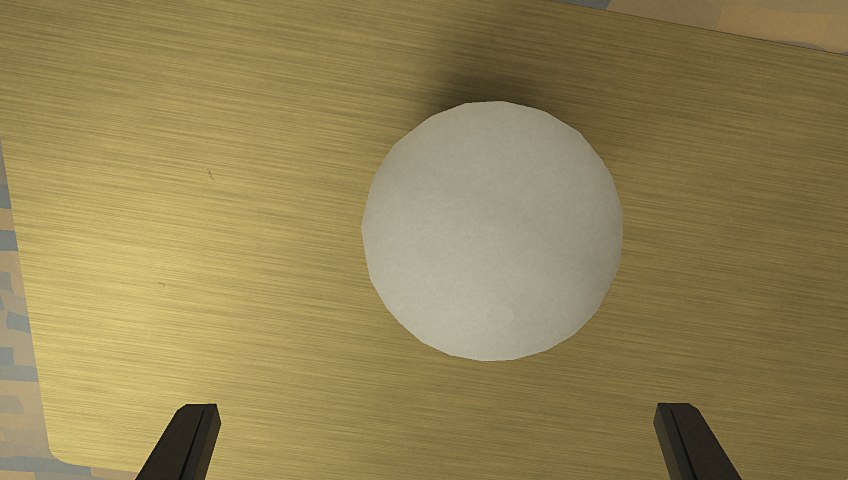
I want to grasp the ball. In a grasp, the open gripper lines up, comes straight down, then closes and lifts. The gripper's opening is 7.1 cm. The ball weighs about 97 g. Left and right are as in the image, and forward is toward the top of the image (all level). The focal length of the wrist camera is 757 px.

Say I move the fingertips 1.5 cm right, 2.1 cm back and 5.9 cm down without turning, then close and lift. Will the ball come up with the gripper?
No
